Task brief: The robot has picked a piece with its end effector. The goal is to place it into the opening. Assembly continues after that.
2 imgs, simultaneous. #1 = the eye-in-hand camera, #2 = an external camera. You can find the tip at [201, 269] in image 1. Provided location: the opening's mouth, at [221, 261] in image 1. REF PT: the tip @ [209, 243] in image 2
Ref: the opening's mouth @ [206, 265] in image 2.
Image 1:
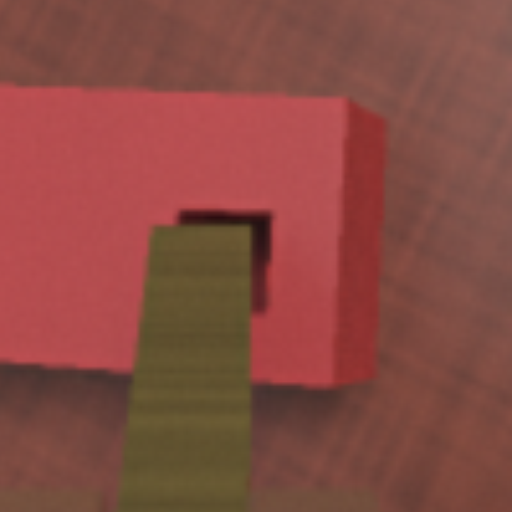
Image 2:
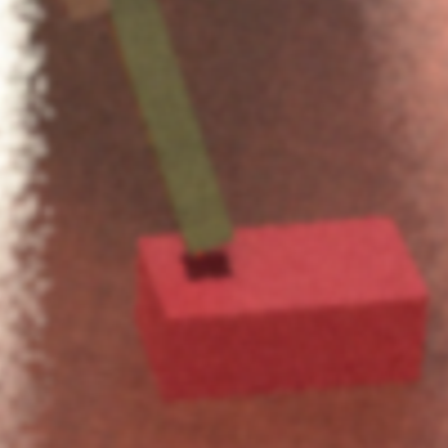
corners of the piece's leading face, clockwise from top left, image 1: [151, 224], [251, 224], [251, 314], [152, 314]
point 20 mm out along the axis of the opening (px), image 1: [161, 256]
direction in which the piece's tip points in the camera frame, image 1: [0.00, -0.27, 0.96]
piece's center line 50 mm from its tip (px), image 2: [133, 16]
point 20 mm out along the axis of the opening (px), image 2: [211, 187]
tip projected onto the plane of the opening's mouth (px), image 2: [207, 262]
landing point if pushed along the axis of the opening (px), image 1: [215, 270]
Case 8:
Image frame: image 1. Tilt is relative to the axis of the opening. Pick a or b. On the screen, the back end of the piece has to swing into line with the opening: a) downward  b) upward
b
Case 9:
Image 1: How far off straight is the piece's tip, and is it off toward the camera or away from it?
16°, away from the camera
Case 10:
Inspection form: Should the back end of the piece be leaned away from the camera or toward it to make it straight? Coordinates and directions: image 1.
The back end should be leaned 16° away from the camera.
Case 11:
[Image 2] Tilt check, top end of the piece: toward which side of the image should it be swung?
Right
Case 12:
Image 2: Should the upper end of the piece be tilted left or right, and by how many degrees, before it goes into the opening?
Right, 21 degrees
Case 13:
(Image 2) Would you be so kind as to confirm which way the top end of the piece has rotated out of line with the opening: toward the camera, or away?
Away
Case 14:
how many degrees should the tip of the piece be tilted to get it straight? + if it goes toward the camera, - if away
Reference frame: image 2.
-24°
